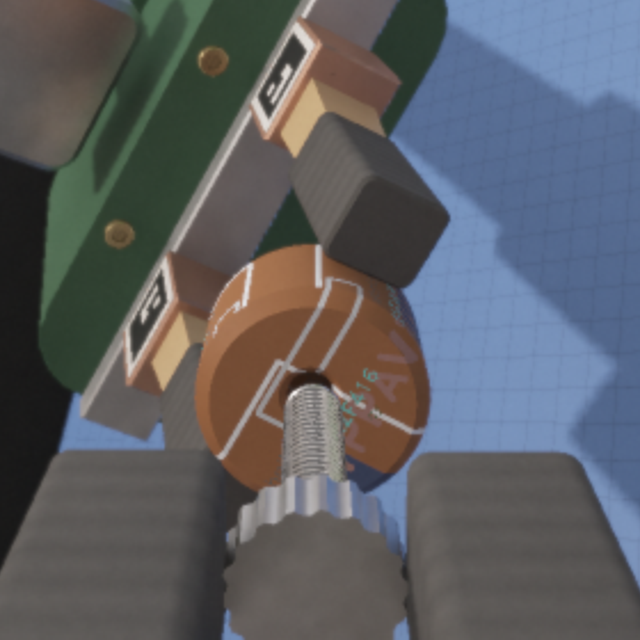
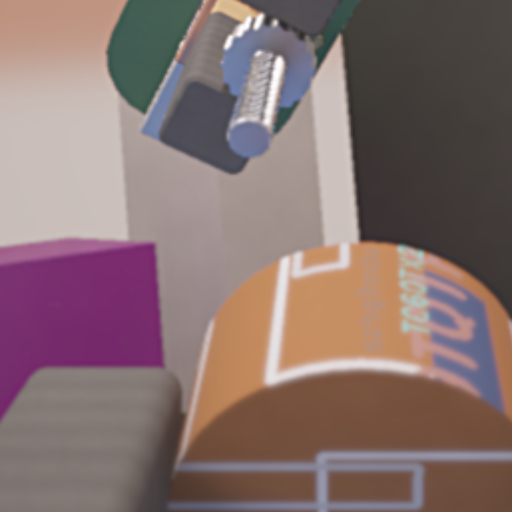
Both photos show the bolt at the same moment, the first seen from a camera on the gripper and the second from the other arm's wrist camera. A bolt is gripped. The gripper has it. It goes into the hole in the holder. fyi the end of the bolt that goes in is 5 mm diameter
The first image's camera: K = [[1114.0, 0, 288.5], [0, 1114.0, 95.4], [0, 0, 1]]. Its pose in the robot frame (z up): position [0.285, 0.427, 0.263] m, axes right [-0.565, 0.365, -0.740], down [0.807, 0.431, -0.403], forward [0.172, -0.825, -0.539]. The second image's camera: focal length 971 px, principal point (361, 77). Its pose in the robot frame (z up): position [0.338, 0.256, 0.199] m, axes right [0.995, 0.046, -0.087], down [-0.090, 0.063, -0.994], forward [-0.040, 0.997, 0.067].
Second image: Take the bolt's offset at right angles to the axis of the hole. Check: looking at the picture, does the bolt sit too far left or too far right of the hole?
Too far left

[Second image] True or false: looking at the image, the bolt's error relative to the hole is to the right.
False

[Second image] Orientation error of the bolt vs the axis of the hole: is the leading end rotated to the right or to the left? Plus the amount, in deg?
left, 0.9°

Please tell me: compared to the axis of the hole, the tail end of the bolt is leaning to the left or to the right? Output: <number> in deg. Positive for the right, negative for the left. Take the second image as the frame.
+0.9

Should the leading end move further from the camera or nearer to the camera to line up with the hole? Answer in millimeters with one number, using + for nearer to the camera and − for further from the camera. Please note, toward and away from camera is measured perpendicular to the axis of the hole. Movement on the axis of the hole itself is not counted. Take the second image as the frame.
-4.5

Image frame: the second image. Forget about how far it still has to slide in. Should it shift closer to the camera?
No
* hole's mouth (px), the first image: (310, 396)
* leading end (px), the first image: (313, 409)
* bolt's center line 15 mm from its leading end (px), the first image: (314, 512)
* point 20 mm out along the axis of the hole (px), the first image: (309, 494)
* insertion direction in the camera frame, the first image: [0.02, -0.19, 0.98]
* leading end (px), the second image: (249, 138)
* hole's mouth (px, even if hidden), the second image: (352, 357)
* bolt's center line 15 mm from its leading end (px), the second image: (263, 83)
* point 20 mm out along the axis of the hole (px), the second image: (354, 228)
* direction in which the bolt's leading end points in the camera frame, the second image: [-0.01, 0.39, -0.92]
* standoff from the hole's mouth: 28.5 mm
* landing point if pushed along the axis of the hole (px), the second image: (212, 299)
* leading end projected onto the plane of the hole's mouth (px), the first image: (313, 287)
